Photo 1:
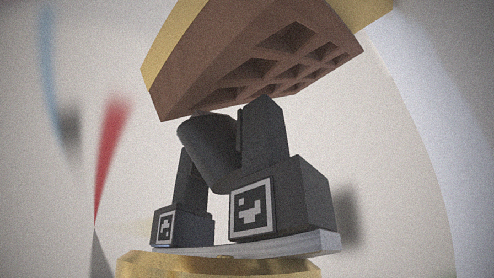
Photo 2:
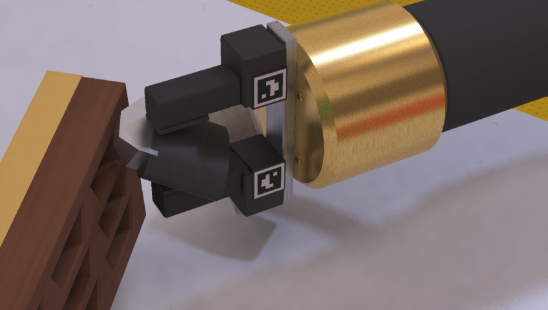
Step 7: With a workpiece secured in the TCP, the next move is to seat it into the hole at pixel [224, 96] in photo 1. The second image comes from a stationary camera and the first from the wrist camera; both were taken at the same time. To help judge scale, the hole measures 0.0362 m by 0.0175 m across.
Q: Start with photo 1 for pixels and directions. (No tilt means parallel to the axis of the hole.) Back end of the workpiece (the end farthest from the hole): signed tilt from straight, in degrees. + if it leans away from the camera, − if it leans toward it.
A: -28°
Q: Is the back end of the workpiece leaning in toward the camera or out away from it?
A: toward
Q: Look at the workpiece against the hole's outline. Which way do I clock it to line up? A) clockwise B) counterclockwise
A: B
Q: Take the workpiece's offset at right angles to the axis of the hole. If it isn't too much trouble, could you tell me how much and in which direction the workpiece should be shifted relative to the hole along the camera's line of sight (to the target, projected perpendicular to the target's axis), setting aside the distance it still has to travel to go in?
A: 5 mm toward the camera
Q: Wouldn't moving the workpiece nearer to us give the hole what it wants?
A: Yes
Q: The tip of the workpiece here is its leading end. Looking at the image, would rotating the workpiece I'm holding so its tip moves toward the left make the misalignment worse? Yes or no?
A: Yes
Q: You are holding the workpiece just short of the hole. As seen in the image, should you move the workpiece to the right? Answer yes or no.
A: Yes
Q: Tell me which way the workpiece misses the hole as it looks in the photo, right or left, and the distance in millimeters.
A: Left, 16 millimeters
